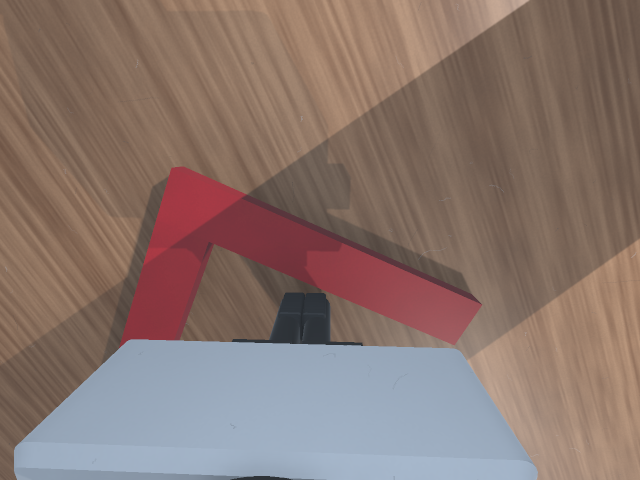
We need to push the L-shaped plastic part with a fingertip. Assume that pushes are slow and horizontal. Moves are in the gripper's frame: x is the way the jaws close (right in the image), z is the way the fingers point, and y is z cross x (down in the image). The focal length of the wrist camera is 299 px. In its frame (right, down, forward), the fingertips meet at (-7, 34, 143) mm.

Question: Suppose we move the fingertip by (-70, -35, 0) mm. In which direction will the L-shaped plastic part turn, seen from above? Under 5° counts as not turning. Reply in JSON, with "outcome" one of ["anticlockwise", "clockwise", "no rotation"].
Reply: {"outcome": "no rotation"}

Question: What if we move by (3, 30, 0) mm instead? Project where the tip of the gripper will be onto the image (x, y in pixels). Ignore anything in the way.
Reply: (311, 363)
